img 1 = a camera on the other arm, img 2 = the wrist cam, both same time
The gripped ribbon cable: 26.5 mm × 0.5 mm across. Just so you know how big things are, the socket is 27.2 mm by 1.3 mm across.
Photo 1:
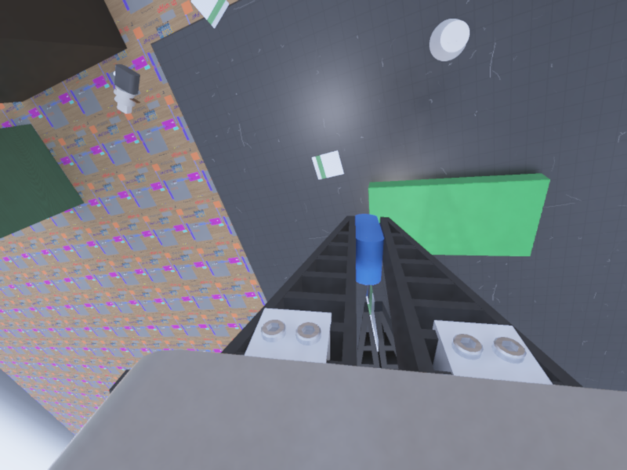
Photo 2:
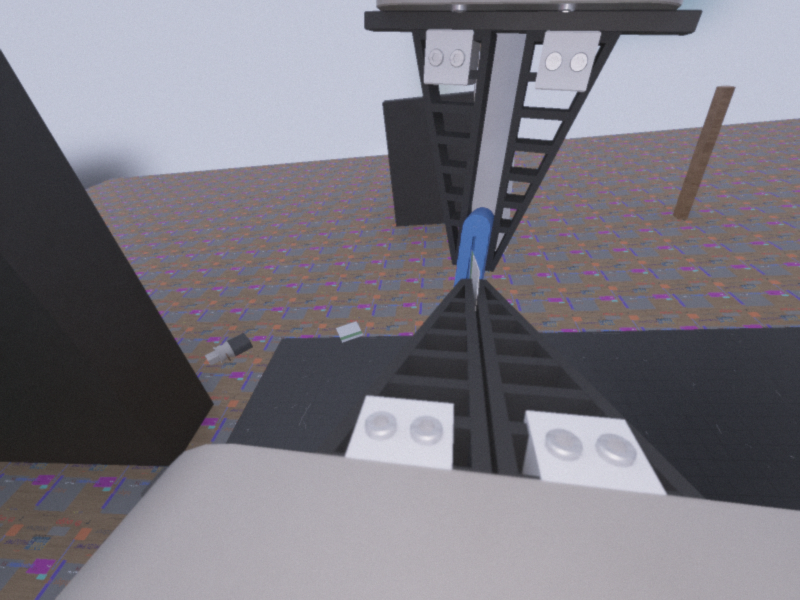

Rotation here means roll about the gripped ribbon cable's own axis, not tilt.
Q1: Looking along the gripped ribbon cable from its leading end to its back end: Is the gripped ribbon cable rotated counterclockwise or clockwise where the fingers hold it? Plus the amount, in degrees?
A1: 0°
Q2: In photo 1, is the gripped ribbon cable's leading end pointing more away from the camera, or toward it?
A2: Toward
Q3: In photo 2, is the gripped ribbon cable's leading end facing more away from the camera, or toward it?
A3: Away
